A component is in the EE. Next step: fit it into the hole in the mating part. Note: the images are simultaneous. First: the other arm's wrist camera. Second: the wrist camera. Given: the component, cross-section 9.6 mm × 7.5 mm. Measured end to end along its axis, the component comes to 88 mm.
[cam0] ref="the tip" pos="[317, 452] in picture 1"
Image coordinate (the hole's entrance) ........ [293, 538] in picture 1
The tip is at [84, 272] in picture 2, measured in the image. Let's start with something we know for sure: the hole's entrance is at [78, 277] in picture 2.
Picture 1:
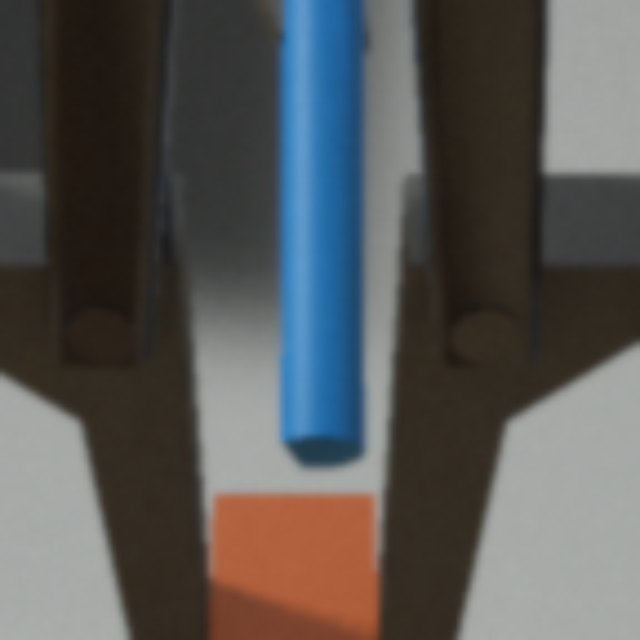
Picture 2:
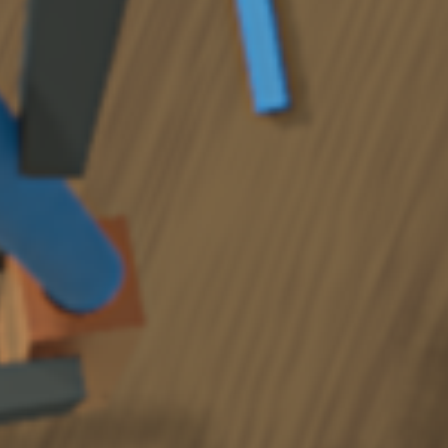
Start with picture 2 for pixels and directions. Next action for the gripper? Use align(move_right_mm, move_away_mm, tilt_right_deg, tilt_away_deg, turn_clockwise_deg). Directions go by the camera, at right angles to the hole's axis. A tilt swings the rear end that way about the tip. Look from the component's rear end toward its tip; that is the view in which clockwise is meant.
align(-0.5, 2.4, 16, 8, -15)
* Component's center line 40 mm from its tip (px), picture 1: [318, 81]
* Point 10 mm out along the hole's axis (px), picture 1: [293, 454]
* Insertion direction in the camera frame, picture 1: [0.00, 0.89, -0.45]
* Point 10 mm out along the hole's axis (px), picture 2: [86, 252]
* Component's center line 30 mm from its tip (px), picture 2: [24, 203]
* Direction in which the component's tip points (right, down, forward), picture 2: [0.27, 0.26, 0.93]
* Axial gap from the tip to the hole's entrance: 10 mm
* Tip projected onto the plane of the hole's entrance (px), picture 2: [76, 295]
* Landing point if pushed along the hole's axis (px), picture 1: [318, 534]
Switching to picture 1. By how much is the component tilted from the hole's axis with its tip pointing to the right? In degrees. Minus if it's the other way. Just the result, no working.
-0.5
